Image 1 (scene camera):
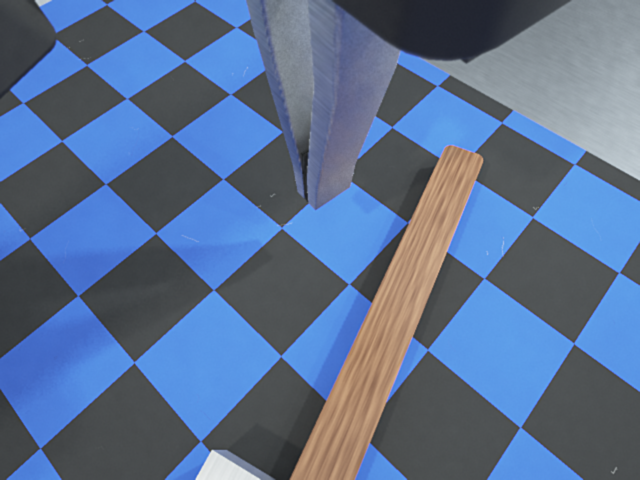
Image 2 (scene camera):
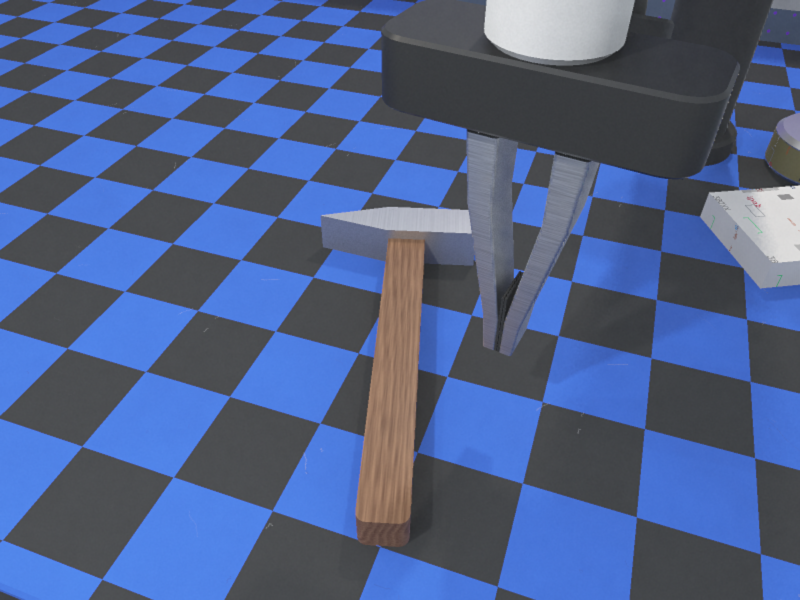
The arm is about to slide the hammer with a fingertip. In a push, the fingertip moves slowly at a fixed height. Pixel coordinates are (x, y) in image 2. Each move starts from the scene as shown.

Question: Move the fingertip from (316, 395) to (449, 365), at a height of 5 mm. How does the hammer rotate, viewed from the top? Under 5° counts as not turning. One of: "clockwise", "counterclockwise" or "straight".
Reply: counterclockwise

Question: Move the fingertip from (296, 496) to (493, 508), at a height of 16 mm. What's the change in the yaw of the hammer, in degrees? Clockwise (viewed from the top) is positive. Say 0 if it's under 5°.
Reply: -21

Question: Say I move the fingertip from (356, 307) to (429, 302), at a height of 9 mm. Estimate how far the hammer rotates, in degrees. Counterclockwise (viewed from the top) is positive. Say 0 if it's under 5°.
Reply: 34

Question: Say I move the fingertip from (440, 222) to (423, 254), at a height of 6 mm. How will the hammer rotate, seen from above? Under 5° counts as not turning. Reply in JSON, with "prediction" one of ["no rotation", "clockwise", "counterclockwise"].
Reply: {"prediction": "clockwise"}

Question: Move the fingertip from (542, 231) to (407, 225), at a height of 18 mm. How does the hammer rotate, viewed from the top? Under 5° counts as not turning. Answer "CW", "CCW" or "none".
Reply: CCW

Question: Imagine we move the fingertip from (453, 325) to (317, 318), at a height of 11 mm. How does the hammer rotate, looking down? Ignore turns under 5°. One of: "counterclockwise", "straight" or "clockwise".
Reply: clockwise
